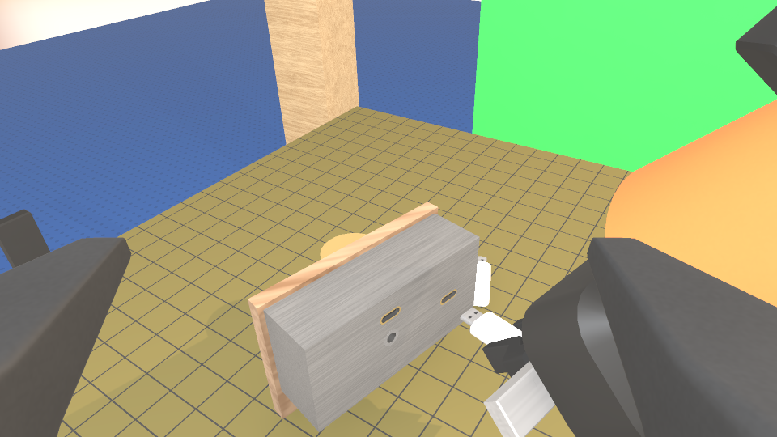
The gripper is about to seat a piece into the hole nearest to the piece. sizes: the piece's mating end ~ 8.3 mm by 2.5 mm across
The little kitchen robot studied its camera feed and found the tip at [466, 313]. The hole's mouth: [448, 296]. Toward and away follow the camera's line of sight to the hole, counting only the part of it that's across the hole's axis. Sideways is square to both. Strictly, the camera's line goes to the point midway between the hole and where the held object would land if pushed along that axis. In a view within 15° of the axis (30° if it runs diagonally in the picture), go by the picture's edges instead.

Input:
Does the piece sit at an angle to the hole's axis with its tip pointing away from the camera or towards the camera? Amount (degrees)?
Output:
1 degree away
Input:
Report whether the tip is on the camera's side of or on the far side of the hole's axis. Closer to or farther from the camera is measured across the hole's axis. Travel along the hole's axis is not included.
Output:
far side
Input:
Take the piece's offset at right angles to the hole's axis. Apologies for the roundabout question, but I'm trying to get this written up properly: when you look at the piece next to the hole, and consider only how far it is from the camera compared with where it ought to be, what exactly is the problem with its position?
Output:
It's too far from the camera
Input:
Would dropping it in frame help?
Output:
No
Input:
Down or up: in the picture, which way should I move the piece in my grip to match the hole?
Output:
up
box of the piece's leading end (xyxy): [459, 307, 472, 319]
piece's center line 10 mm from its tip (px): [486, 326]
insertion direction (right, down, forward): [-0.67, -0.40, 0.62]
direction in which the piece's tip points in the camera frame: [-0.67, -0.39, 0.63]
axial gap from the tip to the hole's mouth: 9.5 mm
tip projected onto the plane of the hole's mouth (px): [448, 301]
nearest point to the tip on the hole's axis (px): [466, 308]
